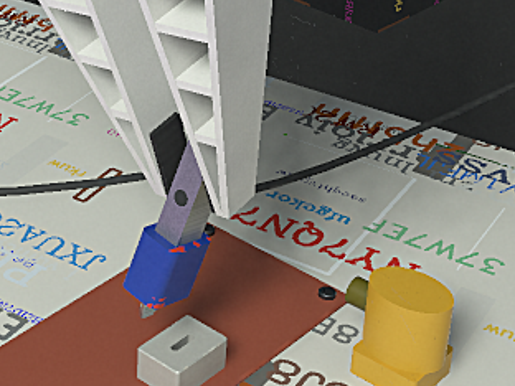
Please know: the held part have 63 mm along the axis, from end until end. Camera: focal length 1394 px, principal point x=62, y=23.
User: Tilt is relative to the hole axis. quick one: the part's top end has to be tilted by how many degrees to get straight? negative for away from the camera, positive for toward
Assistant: +4°

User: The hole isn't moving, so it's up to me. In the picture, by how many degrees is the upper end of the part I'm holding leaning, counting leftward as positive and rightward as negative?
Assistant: -16°

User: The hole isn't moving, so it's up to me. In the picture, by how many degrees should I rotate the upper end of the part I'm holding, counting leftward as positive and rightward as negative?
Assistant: 16°

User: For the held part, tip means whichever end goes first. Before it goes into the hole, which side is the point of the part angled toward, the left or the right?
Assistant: It's angled toward the left.

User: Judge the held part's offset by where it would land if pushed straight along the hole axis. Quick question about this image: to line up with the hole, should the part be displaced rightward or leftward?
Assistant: It should be displaced rightward.
